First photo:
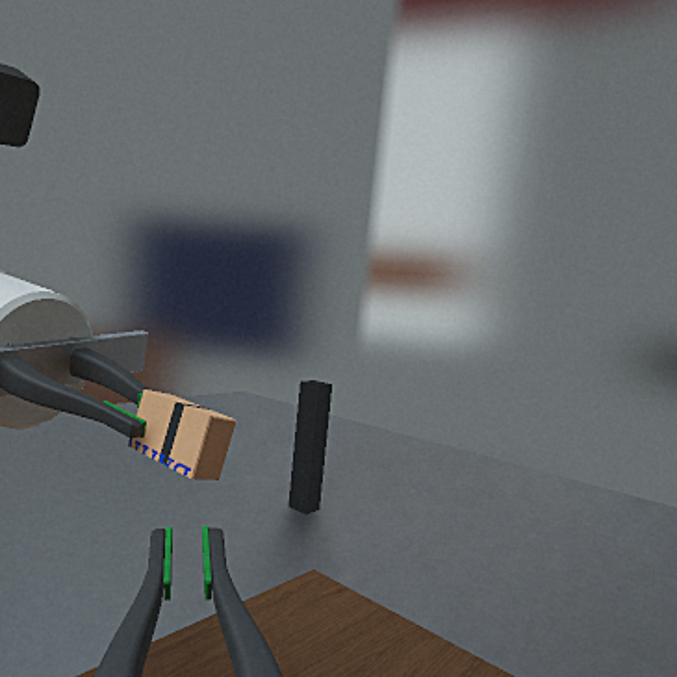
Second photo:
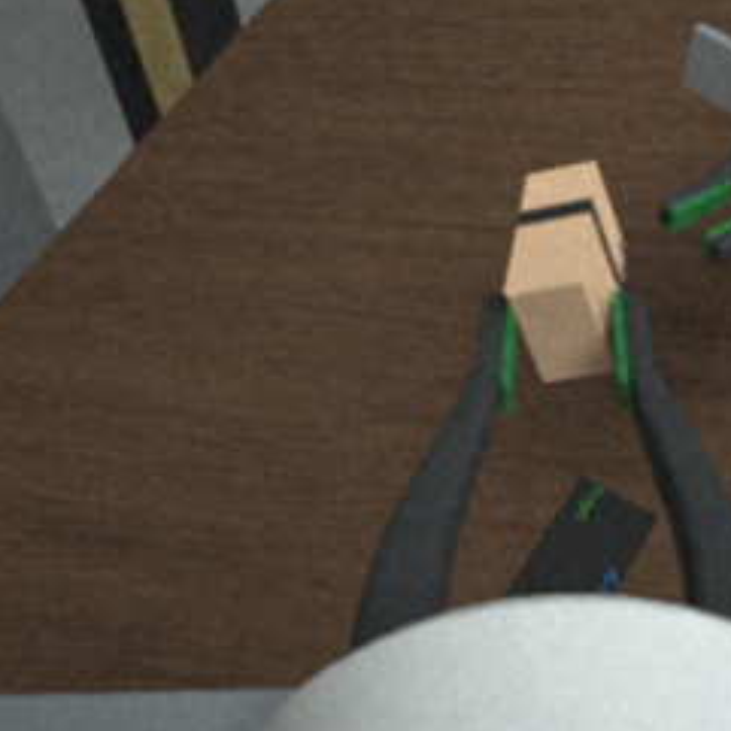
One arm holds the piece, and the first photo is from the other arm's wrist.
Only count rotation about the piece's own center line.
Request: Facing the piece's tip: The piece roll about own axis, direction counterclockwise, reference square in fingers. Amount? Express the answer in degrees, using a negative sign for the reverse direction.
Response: -16.8
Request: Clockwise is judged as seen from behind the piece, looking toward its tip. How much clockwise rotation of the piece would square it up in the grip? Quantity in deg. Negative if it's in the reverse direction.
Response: +16.8
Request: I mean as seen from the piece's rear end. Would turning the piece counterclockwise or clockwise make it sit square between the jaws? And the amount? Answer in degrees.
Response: clockwise, 16.8 degrees
